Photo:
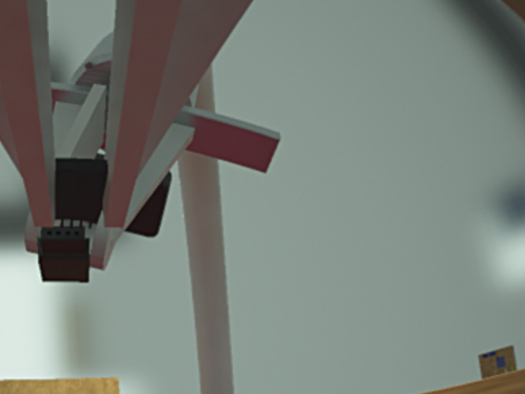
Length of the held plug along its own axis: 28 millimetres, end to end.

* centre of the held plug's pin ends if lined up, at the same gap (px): [62, 229]
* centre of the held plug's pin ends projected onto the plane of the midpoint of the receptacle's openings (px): [75, 230]
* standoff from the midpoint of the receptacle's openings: 1.7 mm

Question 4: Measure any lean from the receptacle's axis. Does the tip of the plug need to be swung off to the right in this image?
Yes.

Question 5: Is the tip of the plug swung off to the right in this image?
No.

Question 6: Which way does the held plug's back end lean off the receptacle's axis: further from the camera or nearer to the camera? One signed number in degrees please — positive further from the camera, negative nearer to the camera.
-3.3
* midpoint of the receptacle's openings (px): [63, 232]
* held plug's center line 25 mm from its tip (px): [81, 172]
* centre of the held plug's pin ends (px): [75, 226]
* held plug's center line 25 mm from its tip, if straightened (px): [75, 167]

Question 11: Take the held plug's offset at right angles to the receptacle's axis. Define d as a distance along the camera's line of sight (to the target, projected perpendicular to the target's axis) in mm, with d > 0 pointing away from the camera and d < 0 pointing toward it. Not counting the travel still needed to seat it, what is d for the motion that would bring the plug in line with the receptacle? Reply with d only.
-0.7
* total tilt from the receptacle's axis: 4.3 deg
